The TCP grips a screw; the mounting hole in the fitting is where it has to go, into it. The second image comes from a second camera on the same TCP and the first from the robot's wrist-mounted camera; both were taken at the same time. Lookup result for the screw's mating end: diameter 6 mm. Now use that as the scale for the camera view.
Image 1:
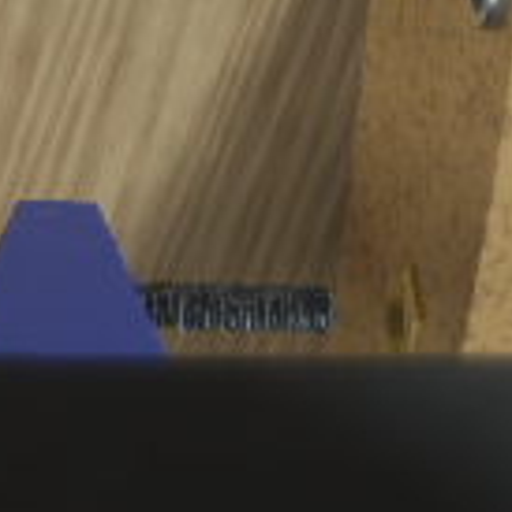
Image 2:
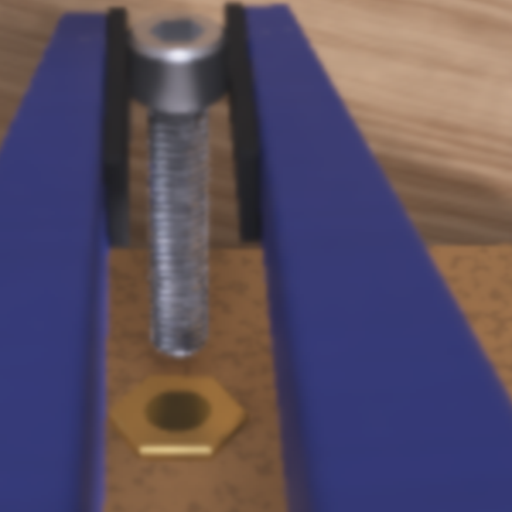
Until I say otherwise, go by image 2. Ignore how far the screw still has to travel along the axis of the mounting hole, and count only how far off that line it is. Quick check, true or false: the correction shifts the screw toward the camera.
True
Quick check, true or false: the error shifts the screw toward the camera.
False
